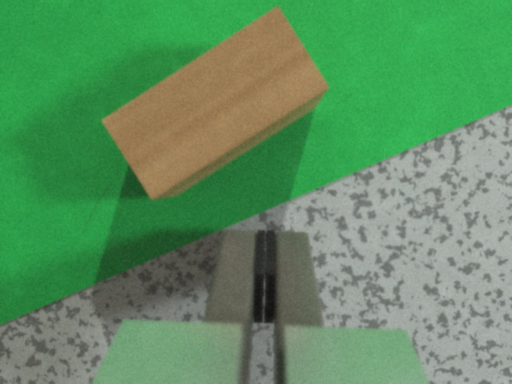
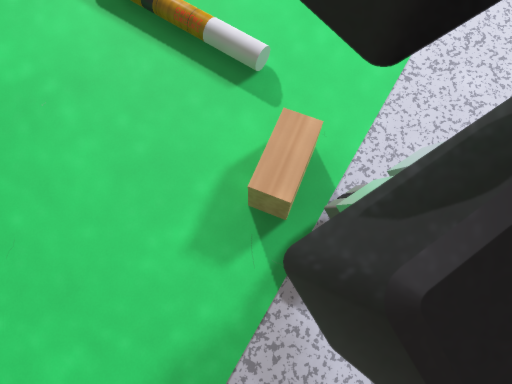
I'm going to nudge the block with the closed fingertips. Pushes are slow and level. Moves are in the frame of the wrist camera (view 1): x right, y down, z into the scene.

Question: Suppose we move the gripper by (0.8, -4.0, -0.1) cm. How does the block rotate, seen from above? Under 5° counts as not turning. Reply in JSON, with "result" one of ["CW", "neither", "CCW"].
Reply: {"result": "CCW"}
